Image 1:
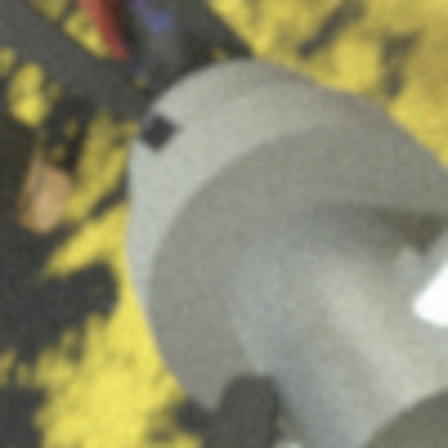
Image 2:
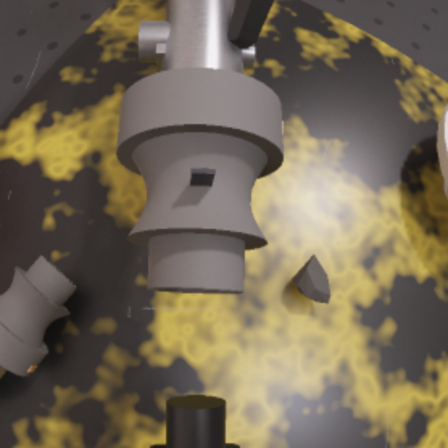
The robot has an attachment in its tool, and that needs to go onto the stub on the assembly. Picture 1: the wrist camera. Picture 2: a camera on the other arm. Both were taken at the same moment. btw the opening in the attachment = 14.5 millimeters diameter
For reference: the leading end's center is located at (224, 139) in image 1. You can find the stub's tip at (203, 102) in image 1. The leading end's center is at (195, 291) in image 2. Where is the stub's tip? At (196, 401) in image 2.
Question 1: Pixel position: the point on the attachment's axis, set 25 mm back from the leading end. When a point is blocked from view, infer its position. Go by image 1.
(275, 219)
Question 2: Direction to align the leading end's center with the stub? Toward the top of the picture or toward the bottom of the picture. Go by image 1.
down
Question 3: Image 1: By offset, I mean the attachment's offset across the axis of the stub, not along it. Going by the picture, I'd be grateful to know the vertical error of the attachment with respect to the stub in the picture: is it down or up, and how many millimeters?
Up, 2.9 mm
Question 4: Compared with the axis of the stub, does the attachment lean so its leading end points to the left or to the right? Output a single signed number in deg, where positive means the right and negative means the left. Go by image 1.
+1
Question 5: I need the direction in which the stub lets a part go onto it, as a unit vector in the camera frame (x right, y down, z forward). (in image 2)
[0.00, 1.00, -0.05]
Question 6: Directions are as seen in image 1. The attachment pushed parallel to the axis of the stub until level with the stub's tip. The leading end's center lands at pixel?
(184, 86)
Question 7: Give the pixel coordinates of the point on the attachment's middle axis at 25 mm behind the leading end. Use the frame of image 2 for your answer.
(199, 176)
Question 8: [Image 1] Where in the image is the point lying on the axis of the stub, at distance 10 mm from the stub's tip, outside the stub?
(219, 122)
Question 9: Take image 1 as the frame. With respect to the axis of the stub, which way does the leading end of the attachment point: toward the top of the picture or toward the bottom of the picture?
up
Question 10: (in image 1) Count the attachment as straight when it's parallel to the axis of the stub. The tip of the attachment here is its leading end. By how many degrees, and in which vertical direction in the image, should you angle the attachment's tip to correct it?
2° down
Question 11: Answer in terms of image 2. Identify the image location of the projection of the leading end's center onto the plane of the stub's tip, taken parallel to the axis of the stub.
(195, 406)
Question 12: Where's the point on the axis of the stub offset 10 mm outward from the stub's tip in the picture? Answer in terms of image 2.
(196, 357)
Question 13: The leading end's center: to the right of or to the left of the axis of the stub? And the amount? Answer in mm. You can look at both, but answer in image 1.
2.9 mm left
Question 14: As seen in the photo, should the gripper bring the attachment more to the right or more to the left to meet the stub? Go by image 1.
It should bring it more to the right.
